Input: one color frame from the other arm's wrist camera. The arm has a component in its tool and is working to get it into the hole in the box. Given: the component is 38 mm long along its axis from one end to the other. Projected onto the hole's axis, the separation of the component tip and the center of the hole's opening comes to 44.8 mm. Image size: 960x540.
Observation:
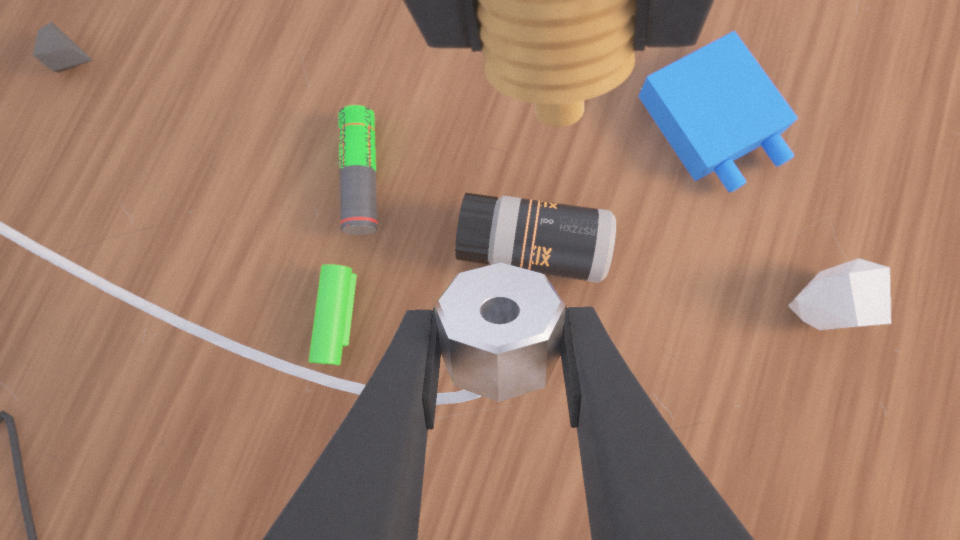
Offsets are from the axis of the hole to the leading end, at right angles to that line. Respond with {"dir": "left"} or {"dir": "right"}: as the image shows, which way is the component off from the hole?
{"dir": "right"}

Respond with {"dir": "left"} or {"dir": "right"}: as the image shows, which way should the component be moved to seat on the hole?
{"dir": "left"}

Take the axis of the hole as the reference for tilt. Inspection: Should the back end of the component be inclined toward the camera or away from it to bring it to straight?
The back end should be inclined 10° away from the camera.

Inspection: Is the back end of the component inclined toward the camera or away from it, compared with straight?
The back end is inclined 10° toward the camera.

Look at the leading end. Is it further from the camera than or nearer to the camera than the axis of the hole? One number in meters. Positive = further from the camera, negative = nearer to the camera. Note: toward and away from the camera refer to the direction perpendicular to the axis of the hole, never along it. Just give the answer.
-0.0038

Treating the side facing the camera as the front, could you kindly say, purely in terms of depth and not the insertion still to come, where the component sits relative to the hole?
In front of it
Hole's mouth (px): (499, 309)
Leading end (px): (559, 113)
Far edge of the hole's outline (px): (500, 296)
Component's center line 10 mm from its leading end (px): (558, 51)
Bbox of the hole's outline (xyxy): [480, 296, 519, 323]
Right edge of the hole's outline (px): (519, 310)
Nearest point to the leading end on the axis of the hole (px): (495, 103)
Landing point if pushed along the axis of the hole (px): (548, 323)
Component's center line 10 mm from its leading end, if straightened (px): (563, 45)
